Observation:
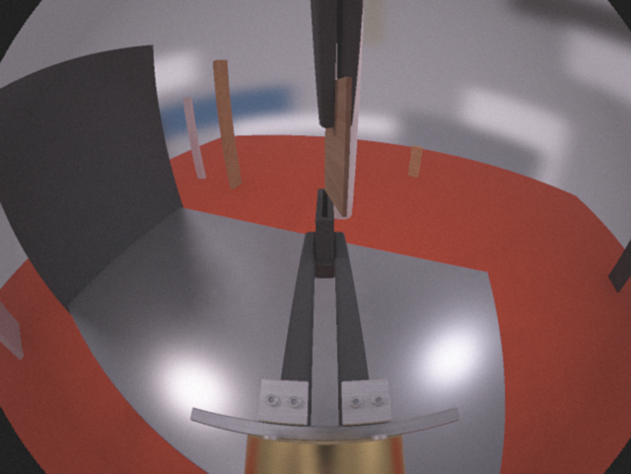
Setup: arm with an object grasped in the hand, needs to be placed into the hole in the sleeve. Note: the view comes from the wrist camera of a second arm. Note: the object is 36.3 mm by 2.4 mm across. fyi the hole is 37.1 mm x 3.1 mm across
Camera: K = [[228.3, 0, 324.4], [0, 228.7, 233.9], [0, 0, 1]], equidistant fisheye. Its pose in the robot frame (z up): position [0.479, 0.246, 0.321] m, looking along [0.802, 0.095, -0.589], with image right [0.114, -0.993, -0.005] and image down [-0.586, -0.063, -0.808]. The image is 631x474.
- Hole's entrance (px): (325, 202)
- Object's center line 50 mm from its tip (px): (336, 111)
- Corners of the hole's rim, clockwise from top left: (322, 190), (327, 190), (327, 217), (321, 217)
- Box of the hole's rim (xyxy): [321, 190, 327, 217]
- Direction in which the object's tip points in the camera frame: [0.00, 0.84, 0.55]
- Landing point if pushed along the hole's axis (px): (334, 205)
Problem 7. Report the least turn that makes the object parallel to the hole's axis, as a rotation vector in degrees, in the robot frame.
[0, 0, 0]
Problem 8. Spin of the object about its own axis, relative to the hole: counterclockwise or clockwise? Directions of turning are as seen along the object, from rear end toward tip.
Counterclockwise
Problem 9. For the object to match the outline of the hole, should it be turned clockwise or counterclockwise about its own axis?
Clockwise
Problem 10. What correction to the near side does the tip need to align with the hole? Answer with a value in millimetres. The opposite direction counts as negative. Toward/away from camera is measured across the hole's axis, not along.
-4.5
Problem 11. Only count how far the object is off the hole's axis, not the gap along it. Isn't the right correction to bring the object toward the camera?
No
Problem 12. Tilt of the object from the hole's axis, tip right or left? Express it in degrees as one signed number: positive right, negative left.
0
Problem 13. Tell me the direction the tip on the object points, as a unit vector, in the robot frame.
[-0.05, 0.00, -1.00]
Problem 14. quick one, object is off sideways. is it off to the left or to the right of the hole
to the right
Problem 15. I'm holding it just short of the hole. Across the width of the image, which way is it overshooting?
To the right.
